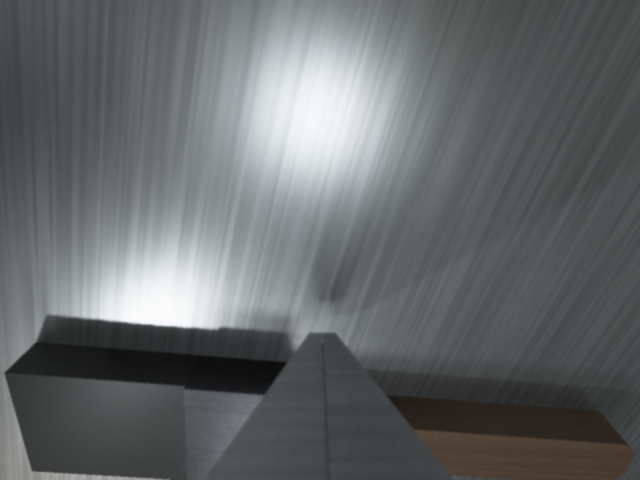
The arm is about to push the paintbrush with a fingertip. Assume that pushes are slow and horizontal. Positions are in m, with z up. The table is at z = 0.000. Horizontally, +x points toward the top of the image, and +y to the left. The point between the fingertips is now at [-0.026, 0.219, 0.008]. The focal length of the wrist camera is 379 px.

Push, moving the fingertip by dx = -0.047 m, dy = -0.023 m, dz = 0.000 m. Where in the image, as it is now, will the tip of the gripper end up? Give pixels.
[396, 463]

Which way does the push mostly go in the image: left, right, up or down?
down

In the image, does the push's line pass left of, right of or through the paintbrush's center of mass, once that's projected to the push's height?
Right of it

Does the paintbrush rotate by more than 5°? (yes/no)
yes

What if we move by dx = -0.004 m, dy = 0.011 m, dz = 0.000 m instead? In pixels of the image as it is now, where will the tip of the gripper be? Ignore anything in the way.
[279, 355]

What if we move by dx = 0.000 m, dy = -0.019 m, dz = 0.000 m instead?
[395, 341]
